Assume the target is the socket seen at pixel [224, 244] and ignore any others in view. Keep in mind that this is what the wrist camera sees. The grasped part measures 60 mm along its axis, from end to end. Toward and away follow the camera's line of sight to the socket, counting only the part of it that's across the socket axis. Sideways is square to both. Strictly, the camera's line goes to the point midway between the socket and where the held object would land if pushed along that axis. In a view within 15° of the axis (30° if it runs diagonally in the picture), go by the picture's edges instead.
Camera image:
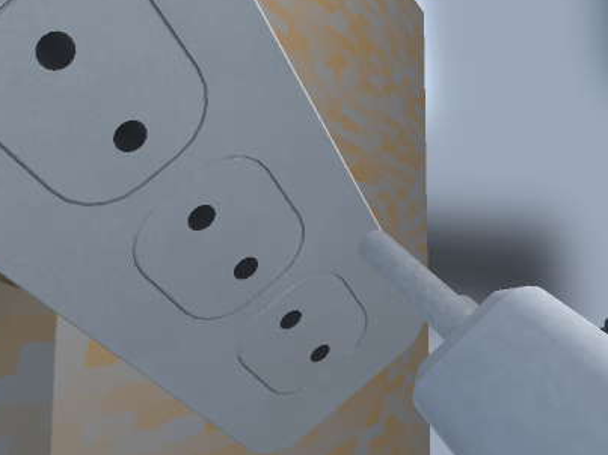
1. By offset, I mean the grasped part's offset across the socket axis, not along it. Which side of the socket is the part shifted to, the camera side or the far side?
The camera side, 4 mm.

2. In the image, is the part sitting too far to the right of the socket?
Yes

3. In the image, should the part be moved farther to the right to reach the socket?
No

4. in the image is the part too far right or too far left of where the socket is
too far right

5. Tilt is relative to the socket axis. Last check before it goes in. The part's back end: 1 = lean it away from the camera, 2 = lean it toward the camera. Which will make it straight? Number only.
1

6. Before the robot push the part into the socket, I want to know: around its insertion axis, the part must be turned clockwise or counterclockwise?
Clockwise

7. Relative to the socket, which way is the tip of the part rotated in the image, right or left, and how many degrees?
Right, 4 degrees
